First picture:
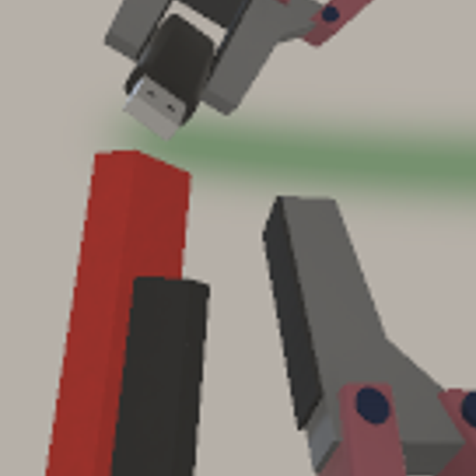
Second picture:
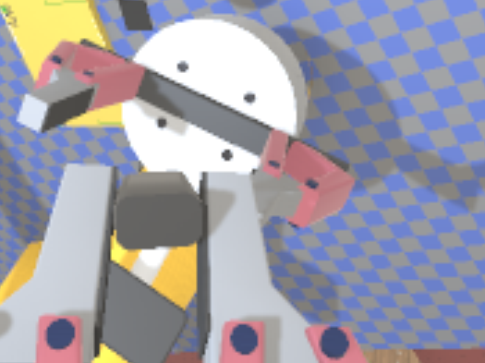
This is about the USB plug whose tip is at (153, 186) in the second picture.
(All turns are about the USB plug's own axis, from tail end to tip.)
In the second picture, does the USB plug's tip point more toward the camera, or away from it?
Away
